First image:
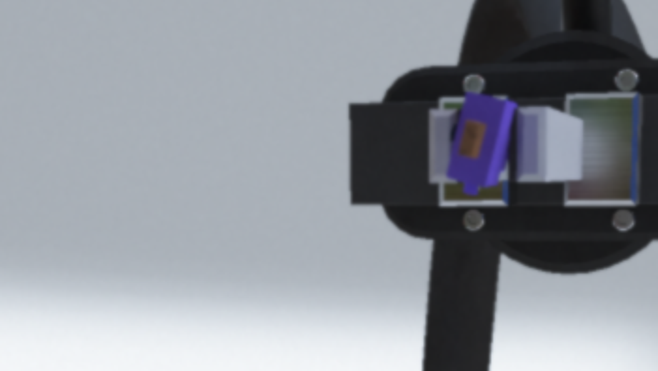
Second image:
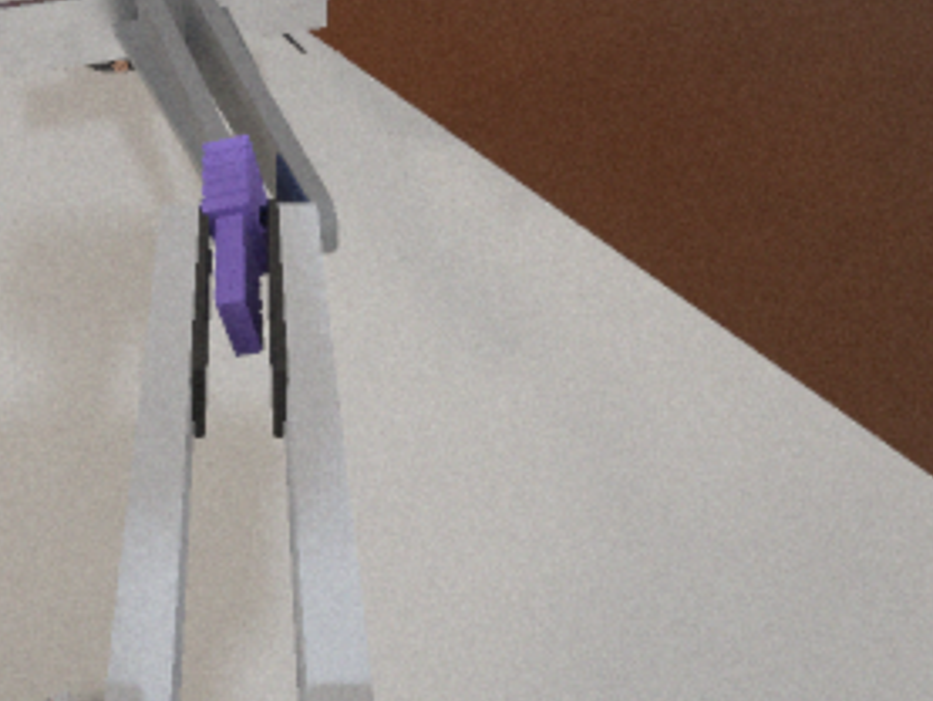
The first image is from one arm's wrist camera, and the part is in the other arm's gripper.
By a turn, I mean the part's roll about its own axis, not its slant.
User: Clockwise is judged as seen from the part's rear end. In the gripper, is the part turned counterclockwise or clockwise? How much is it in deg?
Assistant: Counterclockwise, 14°
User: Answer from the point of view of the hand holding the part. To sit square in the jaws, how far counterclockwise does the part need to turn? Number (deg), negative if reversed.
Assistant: -14
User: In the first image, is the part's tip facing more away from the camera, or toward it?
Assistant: Toward
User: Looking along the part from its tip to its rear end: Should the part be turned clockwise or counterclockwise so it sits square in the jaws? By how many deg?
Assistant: Counterclockwise, 14°
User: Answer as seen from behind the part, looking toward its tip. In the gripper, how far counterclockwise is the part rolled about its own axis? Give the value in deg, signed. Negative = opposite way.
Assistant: 14
